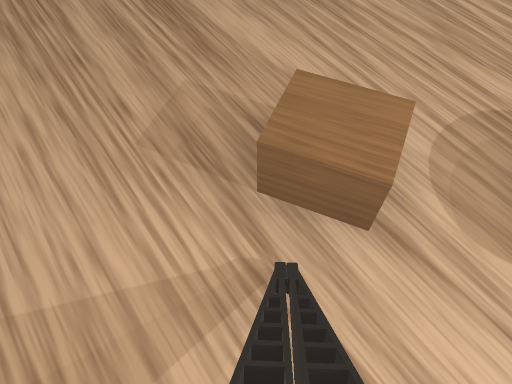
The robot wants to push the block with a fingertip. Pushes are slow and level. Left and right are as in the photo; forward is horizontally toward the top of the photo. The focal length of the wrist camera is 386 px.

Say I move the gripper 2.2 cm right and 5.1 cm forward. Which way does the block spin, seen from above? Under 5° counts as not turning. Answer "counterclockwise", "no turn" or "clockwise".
no turn

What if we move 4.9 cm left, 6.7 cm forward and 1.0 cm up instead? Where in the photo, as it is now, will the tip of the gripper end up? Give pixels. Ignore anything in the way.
(193, 148)

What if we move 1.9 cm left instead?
(247, 269)

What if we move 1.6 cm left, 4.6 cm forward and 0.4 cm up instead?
(253, 185)

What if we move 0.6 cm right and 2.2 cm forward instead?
(295, 229)
